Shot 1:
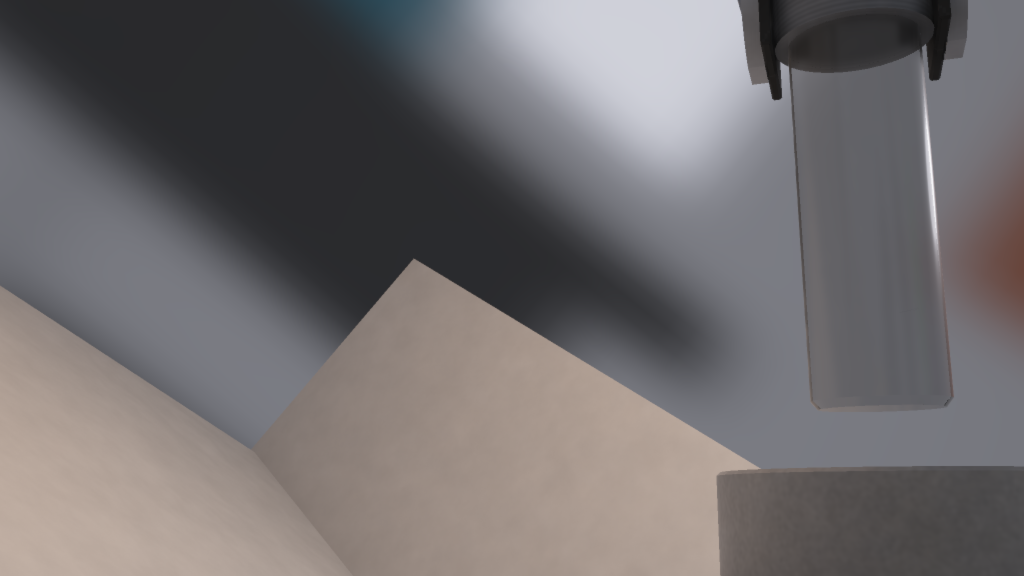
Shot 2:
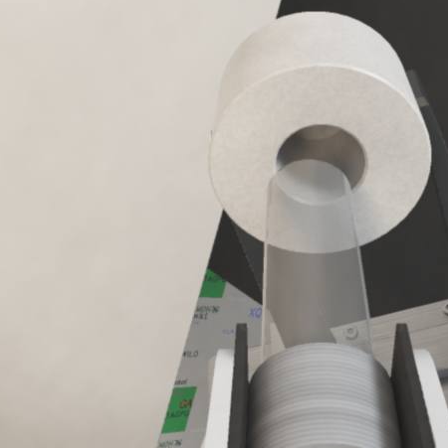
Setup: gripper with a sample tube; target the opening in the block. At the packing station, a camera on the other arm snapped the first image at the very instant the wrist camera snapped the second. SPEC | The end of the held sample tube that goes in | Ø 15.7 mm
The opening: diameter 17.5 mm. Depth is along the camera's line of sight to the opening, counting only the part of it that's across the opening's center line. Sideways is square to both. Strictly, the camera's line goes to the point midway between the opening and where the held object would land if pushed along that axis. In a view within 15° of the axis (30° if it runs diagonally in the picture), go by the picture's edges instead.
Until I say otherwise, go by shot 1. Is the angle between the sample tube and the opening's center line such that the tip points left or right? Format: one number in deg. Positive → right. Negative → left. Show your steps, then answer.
Tip at (881, 408)
30 mm back along its center line: (861, 161)
If it were straight, that would be at (862, 163)
The difference has a component of 0.3 px left
At about 8.72 px/mm, that's 0.3 / 8.72 = 0.0 mm
Its rear end leans asin(0.0 / 30) = 0° that way
=> 0

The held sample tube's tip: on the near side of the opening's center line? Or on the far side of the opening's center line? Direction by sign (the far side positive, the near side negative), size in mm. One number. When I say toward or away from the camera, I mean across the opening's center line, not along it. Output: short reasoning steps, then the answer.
Shot 1: tip at (881, 408), opening at (909, 472)
Shot 2: tip at (308, 191), opening at (320, 166)
Let g be the gap along the axis, d the offset away from shot 1's camera, and s the offset to the right in shot 1
s ≈ -2.5 mm
In shot 1 it looks 7.3 mm out along the axis: 1.0 g - 0.03 d = 7.3
In shot 2 it looks 4.5 mm out along the axis: 0.52 g - 0.84 d + 0.13 s = 4.5
Solving: g = 7.3 mm, d = -1.2 mm
=> -1.2

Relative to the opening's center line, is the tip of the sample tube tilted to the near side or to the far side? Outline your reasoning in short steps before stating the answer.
Tip at (881, 408)
30 mm back along its center line: (861, 161)
If it were straight, that would be at (862, 163)
The difference has a component of 2.6 px to the near side
At about 2.61 px/mm, that's 2.6 / 2.61 = 1.0 mm
Its rear end leans asin(1.0 / 30) = 2° that way, so its tip points to the far side
=> Far side
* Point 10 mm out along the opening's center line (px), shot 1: (902, 385)
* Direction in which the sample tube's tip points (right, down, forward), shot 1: [0.01, 0.98, -0.18]
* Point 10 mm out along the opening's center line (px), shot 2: (323, 194)
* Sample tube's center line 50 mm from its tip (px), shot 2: (321, 423)
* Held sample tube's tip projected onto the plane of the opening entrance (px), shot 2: (307, 171)
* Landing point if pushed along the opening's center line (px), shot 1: (885, 472)

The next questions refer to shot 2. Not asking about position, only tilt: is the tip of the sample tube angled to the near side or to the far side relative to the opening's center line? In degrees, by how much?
Near side, 2°
